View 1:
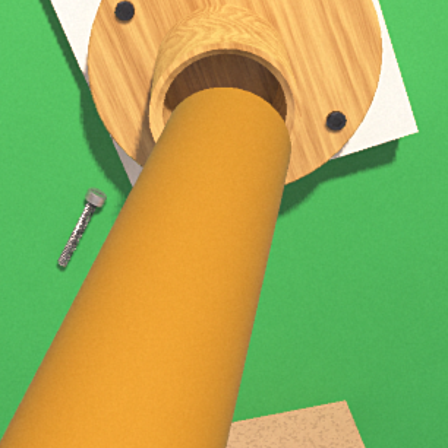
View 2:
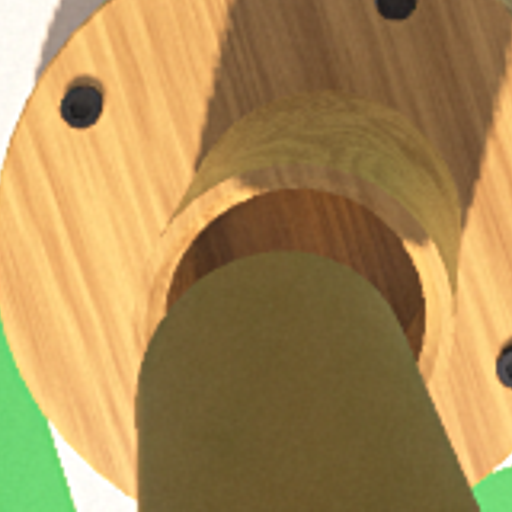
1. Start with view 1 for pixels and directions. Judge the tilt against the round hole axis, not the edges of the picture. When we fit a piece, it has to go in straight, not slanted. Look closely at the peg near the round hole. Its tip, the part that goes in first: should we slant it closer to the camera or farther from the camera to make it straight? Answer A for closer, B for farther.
B
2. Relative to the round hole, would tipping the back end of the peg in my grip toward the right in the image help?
Yes
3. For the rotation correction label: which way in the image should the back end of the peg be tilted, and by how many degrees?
Right, 11°
